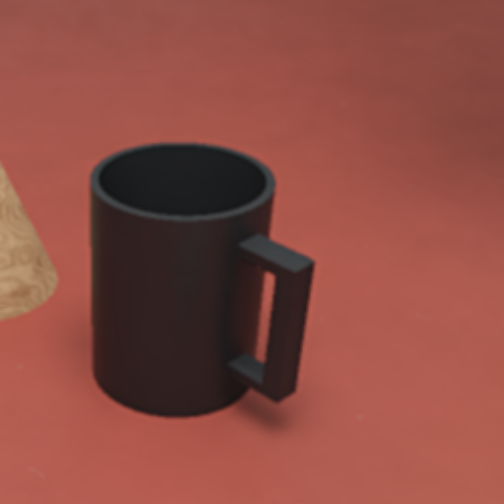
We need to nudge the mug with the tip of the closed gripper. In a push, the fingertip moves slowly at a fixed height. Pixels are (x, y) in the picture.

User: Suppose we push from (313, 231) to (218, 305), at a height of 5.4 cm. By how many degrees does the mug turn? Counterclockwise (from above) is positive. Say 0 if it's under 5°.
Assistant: -31
